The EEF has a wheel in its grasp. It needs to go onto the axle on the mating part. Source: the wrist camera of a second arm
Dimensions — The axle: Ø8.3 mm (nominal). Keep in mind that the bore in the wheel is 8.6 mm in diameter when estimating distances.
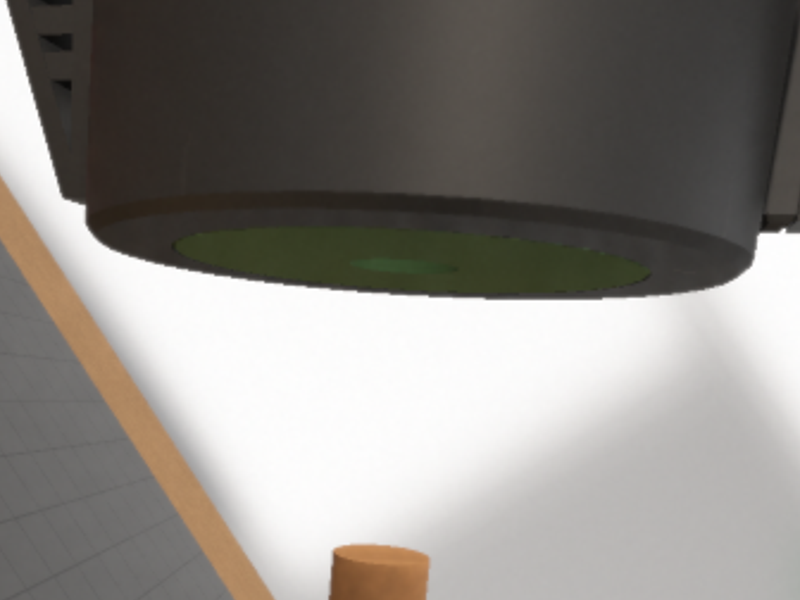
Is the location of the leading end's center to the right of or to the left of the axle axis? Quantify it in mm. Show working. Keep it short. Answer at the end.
Leading end at (403, 266), axle at (381, 554)
Gap along the axis ≈ 23.5 mm
Pushed straight on, it lands at (377, 555)
Its miss has a component of 3.4 px to the left
Scale that way ≈ 11.87 px/mm
Offset = 3.4 / 11.87 = 0.3 mm
Answer: Left, 0.3 mm

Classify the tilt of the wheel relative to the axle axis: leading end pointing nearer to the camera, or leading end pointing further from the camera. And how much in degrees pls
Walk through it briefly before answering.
If it were straight, the wheel would be seen about 95° from end-on
It's seen about 97° from end-on
Its tail end leans 97 - 95 = 2° further from the camera, so its leading end points nearer to the camera
Answer: Nearer, 2 deg

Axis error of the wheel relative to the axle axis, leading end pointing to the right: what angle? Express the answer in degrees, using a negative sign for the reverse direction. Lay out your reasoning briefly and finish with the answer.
Leading end at (403, 266)
10 mm back along its center line: (416, 132)
If it were straight, that would be at (415, 131)
The difference has a component of 1.2 px to the right
At about 13.09 px/mm, that's 1.2 / 13.09 = 0.1 mm
Its tail end leans asin(0.1 / 10) = 1° that way, so its leading end points to the left
Answer: -1

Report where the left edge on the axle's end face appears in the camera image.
(332, 549)

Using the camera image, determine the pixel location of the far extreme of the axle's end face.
(381, 544)

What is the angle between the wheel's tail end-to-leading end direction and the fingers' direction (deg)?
1 deg

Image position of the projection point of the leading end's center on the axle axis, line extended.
(407, 267)
